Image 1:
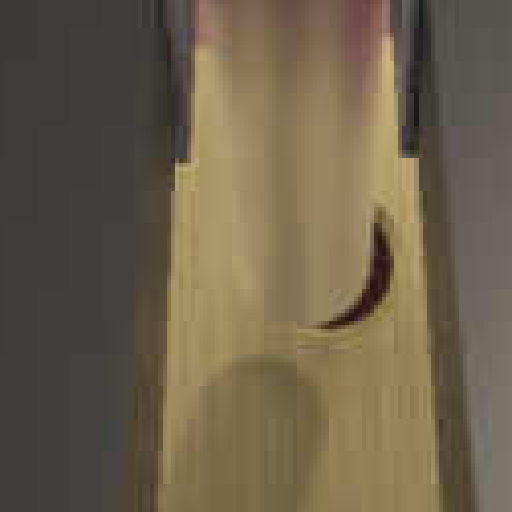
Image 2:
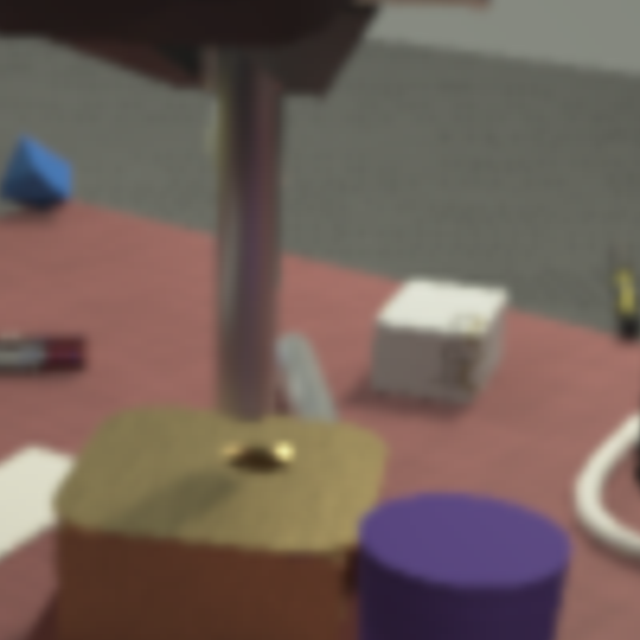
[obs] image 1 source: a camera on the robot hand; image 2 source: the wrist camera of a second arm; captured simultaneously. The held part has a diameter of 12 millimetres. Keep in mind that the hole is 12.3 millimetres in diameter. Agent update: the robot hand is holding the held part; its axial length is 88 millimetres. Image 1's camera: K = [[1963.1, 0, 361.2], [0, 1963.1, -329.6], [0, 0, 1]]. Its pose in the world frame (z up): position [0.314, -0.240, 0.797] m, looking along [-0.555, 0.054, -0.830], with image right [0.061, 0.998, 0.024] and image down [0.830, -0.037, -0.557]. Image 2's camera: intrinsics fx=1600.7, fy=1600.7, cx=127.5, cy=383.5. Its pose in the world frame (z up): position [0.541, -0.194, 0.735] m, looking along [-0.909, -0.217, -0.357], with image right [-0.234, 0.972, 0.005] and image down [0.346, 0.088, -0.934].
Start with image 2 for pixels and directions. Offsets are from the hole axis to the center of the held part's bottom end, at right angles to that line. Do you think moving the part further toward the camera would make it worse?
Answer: Yes
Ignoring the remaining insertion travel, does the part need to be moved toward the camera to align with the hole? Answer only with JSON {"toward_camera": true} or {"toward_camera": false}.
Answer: {"toward_camera": false}
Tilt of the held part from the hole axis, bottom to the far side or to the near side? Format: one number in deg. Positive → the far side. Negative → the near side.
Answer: -0.1
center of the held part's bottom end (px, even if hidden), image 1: (303, 262)
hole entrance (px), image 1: (329, 260)
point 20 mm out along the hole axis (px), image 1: (331, 189)
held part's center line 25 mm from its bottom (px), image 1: (300, 166)
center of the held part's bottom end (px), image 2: (244, 414)
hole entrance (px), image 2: (258, 457)
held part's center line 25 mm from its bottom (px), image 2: (247, 289)
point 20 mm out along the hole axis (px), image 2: (261, 361)
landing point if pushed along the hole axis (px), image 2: (242, 462)
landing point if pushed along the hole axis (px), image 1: (303, 295)
